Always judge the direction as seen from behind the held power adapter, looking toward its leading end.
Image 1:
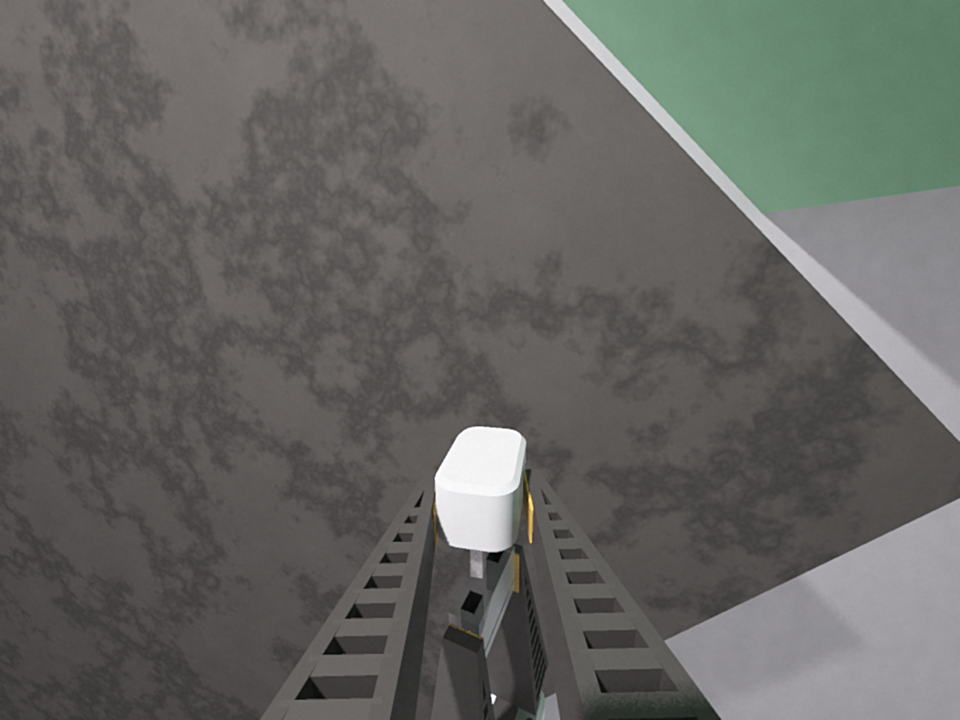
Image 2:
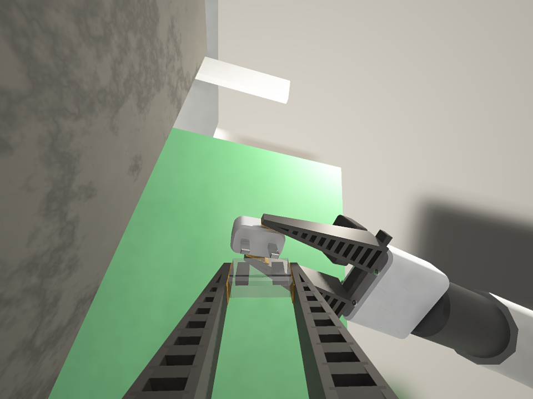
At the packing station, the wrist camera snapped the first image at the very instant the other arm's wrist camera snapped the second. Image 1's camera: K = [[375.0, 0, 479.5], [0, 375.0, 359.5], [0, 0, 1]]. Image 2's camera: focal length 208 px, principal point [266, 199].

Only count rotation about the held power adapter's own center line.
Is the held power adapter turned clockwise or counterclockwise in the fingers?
clockwise
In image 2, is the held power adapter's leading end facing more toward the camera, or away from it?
toward
